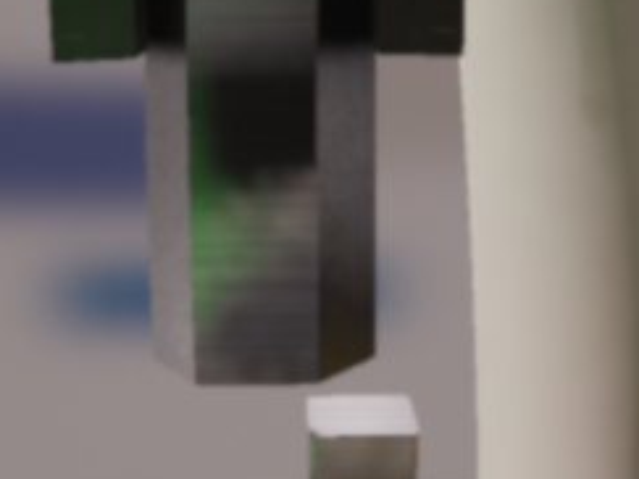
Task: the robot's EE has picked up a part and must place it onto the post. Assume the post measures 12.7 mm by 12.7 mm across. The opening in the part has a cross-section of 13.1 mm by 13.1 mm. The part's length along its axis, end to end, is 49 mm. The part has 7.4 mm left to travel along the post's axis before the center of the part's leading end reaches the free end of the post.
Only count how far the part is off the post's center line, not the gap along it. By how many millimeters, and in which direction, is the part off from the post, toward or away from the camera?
1.3 mm toward the camera
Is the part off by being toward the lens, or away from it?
Toward the lens, 1.3 mm.
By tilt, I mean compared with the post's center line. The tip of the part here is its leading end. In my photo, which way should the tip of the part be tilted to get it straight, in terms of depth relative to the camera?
Away from the camera
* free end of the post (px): (361, 414)
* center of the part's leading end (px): (263, 359)
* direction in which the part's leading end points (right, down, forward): [0.01, 0.97, 0.22]
